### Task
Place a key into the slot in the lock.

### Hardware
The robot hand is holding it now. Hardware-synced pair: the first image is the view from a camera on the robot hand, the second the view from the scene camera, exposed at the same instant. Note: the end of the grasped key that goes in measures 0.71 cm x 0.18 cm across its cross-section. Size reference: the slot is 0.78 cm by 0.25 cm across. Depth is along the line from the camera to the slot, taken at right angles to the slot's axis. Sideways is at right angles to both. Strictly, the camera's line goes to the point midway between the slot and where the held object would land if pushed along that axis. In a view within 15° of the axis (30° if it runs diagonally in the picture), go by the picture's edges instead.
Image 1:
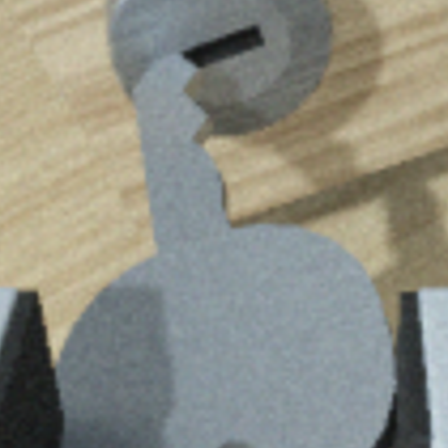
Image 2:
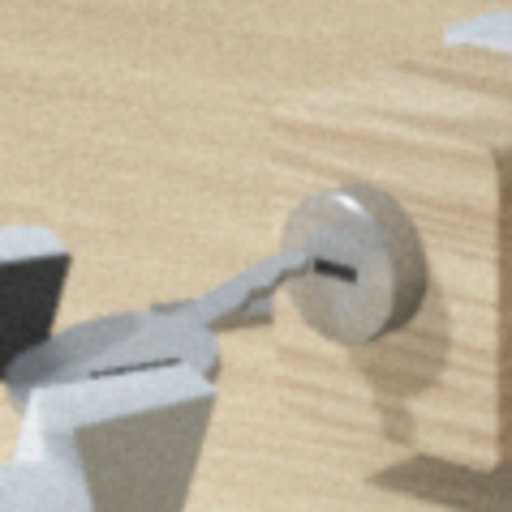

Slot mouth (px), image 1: x=223, y=47
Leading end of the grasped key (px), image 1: x=168, y=63
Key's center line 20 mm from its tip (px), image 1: x=194, y=218
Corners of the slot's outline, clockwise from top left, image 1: x=181, y=50, x=257, y=23, x=265, y=44, x=190, y=71
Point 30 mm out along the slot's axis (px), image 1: x=267, y=246
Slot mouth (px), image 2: x=335, y=270
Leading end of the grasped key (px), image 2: x=302, y=258
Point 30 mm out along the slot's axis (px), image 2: x=186, y=328
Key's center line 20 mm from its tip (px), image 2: x=203, y=317
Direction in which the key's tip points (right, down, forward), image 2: [0.64, -0.27, 0.72]
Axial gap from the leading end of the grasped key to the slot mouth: 0.7 mm
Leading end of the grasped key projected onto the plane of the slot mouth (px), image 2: x=306, y=256
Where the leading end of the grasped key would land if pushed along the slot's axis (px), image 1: x=167, y=59
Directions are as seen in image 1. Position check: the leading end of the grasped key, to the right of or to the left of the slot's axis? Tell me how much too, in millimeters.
Left, 5.5 mm
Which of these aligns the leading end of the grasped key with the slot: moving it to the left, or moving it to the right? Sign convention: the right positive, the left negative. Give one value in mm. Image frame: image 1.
5.5
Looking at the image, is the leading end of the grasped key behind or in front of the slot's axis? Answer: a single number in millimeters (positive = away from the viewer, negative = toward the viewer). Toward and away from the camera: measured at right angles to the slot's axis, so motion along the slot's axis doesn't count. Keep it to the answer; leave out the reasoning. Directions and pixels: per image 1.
0.3
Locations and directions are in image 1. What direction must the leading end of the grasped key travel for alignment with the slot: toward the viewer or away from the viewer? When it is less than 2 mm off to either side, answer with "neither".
neither
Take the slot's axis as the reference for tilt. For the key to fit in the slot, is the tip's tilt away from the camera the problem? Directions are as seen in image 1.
No
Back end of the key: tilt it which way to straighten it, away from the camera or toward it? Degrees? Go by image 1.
Toward the camera, 10°
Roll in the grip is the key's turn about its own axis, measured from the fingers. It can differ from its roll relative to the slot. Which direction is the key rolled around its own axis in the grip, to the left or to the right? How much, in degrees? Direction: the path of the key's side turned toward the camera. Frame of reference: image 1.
Left, 16 degrees
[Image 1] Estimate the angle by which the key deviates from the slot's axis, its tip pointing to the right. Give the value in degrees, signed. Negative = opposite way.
0
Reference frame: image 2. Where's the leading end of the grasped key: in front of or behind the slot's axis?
Behind
